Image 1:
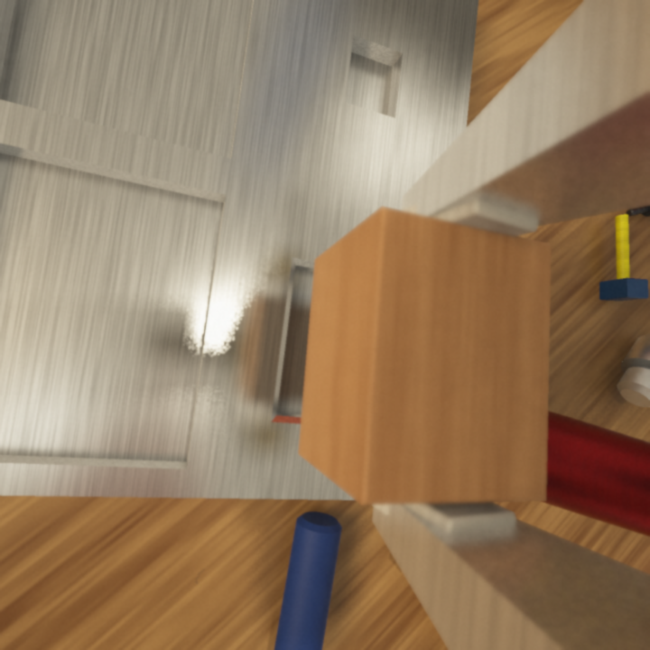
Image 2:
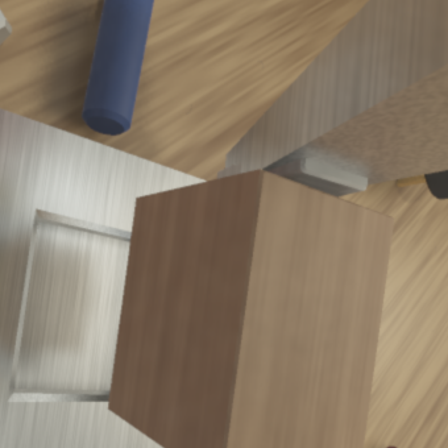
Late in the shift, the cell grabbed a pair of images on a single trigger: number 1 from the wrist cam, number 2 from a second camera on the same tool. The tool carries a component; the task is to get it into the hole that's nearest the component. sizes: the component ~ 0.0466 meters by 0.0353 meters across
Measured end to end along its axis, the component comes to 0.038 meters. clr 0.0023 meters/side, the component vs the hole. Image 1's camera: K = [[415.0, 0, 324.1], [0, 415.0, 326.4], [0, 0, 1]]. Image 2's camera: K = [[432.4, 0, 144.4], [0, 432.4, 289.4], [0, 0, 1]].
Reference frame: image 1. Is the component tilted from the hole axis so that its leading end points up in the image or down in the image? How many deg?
2.7° down
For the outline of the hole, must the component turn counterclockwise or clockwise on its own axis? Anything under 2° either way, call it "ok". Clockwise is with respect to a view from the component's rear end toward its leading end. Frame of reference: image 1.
ok
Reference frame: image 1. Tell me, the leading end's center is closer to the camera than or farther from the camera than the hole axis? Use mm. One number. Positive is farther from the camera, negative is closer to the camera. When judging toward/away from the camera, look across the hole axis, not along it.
-6
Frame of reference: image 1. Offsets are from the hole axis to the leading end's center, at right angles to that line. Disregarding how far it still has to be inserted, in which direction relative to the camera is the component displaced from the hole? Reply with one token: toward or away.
toward
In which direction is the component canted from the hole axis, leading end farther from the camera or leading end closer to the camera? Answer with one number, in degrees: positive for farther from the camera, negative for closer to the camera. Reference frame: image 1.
-0.5
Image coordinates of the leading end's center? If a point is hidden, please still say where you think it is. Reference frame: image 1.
(373, 360)
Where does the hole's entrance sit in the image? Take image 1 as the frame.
(343, 346)
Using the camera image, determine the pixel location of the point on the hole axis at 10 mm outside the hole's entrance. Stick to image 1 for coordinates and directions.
(353, 346)
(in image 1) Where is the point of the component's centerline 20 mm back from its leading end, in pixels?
(414, 360)
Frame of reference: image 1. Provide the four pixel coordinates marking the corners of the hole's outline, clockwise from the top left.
(296, 263), (401, 283), (386, 424), (277, 416)
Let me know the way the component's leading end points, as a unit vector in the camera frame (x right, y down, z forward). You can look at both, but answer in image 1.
[-0.32, 0.08, 0.94]
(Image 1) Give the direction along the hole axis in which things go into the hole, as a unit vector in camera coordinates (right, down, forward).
[-0.31, 0.04, 0.95]
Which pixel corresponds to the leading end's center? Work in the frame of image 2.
(185, 310)
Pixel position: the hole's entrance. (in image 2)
(91, 312)
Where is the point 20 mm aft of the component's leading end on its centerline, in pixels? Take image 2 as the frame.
(244, 321)
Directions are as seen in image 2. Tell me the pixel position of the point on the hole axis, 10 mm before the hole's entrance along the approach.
(106, 314)
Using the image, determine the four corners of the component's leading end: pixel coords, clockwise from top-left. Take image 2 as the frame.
(136, 200), (249, 229), (226, 402), (108, 406)
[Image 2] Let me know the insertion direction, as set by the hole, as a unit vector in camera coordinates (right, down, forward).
[-0.52, -0.02, 0.85]
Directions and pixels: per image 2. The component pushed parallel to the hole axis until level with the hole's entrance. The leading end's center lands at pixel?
(110, 302)
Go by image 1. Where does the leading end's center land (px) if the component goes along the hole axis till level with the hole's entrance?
(325, 355)
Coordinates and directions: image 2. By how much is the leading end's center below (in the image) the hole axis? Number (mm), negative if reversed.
-4
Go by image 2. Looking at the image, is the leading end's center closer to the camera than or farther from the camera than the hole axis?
Farther
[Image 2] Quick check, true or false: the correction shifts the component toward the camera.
True
